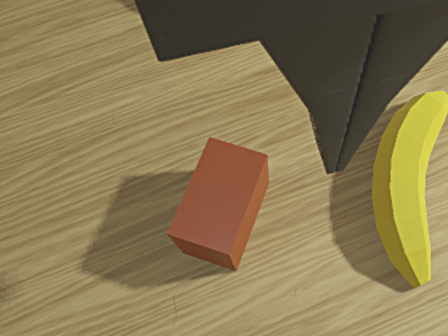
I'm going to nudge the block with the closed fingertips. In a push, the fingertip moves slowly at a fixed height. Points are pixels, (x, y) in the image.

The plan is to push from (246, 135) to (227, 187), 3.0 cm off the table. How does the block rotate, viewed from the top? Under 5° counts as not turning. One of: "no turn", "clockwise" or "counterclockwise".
no turn
